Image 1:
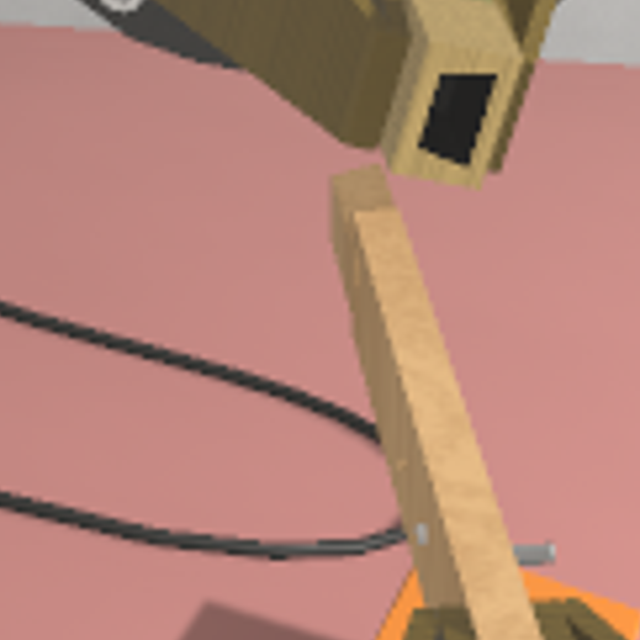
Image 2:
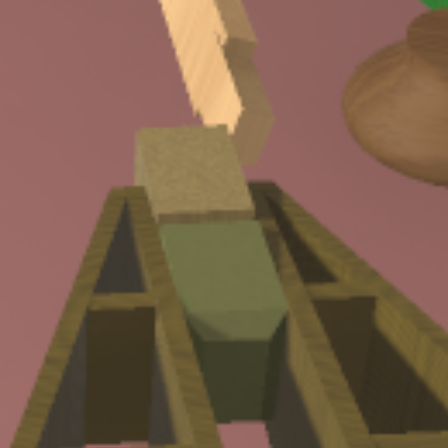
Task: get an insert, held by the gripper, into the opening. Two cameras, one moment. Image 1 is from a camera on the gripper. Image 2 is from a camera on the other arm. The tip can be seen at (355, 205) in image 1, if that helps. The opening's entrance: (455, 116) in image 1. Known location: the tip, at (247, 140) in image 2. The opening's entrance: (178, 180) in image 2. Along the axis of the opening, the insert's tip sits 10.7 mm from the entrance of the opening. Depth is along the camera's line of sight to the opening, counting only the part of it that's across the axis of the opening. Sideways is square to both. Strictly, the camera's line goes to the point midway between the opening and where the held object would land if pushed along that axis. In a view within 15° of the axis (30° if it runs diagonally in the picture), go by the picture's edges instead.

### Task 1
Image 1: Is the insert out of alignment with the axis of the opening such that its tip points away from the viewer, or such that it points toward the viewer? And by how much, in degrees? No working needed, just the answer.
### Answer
0°
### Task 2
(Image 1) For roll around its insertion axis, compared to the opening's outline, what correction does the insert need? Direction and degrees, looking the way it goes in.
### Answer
Clockwise 15°
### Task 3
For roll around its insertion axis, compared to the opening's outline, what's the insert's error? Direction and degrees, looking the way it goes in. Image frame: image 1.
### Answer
Counterclockwise 15°
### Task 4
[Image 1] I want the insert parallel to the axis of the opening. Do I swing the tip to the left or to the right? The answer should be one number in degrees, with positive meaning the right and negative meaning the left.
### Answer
0
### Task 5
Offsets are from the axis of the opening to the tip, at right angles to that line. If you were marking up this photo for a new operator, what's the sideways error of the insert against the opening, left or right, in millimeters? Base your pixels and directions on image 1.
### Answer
Left, 8.8 mm
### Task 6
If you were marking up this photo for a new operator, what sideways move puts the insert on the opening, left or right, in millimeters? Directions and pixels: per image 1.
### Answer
Right, 8.8 mm
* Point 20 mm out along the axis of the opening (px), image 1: (504, 236)
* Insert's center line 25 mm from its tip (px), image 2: (200, 5)
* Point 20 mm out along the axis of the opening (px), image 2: (144, 55)
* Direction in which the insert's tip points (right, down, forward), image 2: [0.04, 0.57, -0.82]
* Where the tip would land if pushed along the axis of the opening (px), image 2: (272, 212)
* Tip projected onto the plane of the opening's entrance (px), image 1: (336, 143)
